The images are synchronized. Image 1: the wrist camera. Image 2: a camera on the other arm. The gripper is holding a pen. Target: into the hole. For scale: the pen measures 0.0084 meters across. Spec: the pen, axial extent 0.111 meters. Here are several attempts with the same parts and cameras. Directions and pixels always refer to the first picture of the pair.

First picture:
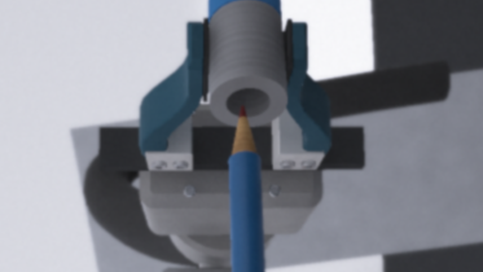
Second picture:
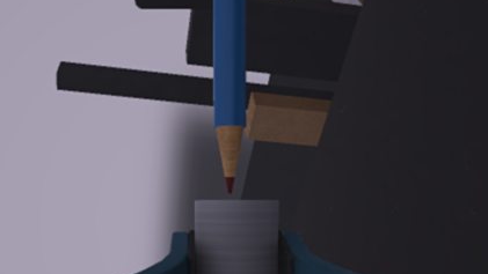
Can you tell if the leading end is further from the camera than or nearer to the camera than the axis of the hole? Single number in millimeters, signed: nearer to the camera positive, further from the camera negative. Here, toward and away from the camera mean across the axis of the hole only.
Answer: 1.0
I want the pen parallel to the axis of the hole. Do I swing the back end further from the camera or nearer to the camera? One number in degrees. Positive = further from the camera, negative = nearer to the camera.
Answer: 0
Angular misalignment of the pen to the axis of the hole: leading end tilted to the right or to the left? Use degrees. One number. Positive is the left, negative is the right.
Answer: 0
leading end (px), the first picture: [242, 106]
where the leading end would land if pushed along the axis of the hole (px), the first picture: [242, 101]

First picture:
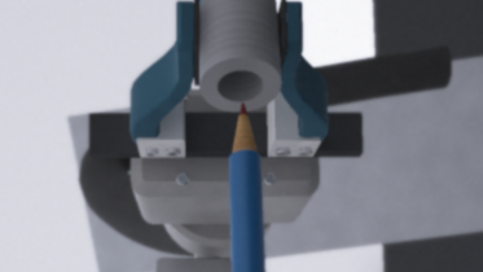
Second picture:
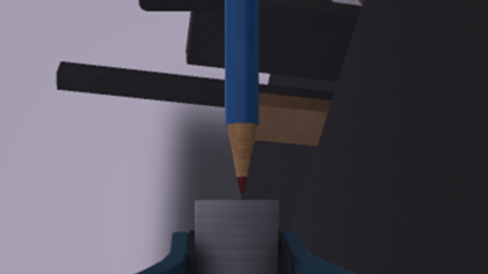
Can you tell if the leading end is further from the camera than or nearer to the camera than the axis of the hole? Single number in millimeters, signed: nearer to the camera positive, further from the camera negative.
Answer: -5.1
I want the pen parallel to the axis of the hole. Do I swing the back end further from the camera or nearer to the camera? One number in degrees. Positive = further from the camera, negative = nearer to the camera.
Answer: 0
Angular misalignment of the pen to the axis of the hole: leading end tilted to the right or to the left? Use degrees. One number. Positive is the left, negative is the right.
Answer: 0
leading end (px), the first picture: [243, 103]
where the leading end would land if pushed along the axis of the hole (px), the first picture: [242, 98]

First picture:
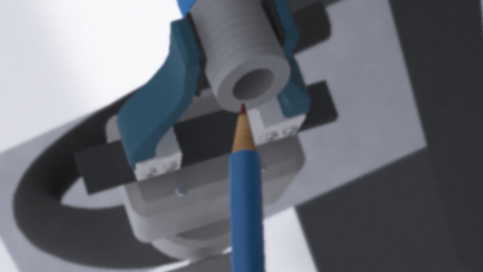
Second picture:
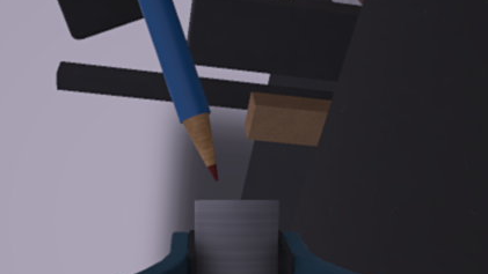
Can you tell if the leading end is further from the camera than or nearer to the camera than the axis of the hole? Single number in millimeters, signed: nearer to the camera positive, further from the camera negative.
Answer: 1.9
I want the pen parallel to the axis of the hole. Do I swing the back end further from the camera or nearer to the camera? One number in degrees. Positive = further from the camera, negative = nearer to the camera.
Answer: 6
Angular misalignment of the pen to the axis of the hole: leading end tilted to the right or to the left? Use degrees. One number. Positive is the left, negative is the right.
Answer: -18
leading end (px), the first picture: [243, 103]
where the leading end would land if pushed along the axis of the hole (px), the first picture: [236, 89]

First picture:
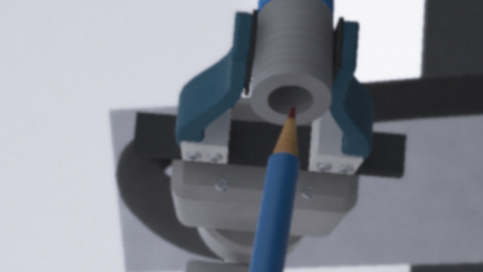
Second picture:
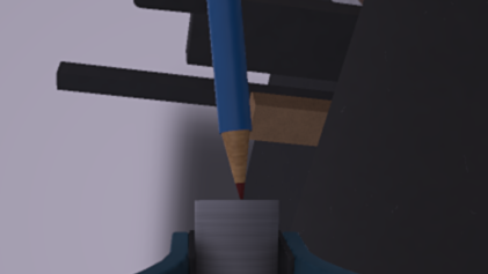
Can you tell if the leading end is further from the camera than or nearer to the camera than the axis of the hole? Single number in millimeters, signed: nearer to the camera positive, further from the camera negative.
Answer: -2.6
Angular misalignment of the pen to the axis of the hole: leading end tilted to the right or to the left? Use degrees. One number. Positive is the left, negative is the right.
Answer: -5
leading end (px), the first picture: [293, 107]
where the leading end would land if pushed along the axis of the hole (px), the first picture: [293, 107]

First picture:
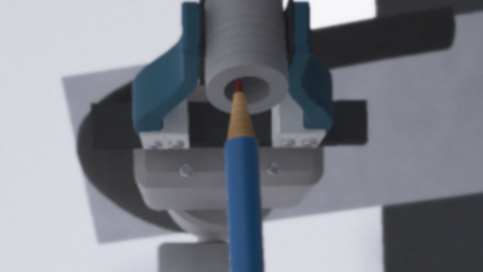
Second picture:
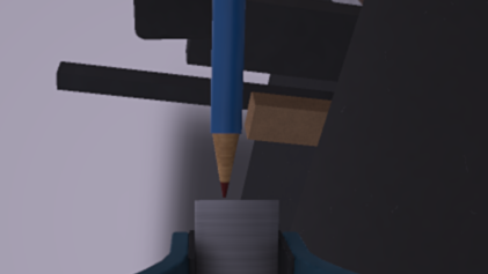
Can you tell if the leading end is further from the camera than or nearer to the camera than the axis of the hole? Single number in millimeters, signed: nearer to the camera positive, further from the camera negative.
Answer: 6.6
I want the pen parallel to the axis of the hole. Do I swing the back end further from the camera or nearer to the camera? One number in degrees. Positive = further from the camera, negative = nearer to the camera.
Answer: -7
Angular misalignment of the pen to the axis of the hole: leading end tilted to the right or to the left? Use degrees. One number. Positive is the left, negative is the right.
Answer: 0
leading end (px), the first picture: [238, 78]
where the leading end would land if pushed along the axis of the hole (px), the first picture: [238, 75]

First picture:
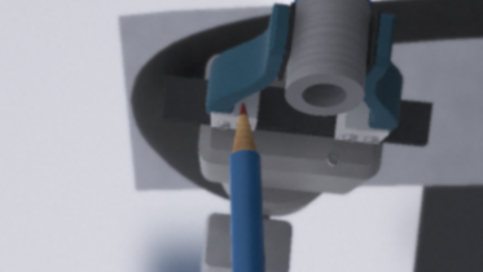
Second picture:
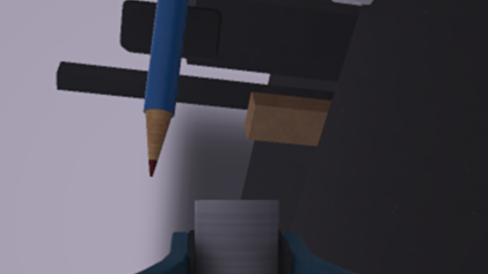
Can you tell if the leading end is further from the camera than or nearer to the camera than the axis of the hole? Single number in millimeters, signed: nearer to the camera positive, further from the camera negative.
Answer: 4.3
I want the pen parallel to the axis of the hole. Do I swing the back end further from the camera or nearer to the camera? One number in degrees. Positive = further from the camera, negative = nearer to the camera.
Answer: 8
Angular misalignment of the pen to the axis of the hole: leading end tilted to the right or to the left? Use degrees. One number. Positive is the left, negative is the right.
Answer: 7
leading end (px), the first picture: [243, 103]
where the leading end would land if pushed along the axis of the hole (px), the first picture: [245, 82]
